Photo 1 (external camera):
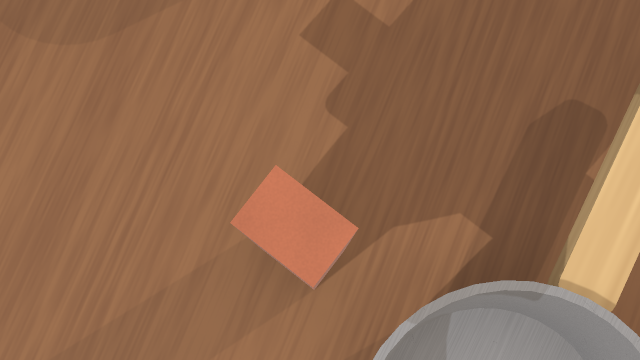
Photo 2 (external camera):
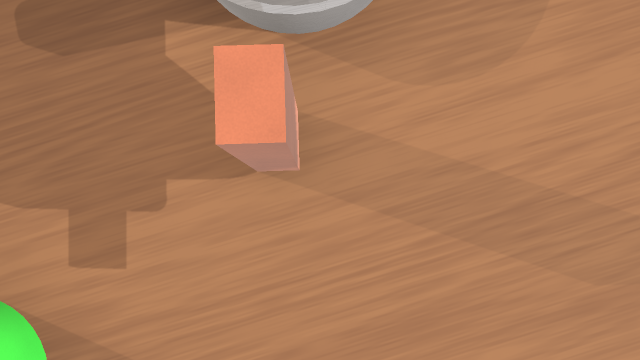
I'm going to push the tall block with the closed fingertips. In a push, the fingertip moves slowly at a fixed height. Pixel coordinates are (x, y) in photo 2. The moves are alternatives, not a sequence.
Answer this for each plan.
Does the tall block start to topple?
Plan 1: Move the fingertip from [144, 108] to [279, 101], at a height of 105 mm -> Yes.
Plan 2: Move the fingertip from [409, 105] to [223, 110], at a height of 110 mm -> Yes.
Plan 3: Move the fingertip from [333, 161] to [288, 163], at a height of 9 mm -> No.
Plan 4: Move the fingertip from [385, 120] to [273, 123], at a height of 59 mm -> Yes.
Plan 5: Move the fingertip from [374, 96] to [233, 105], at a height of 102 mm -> Yes.
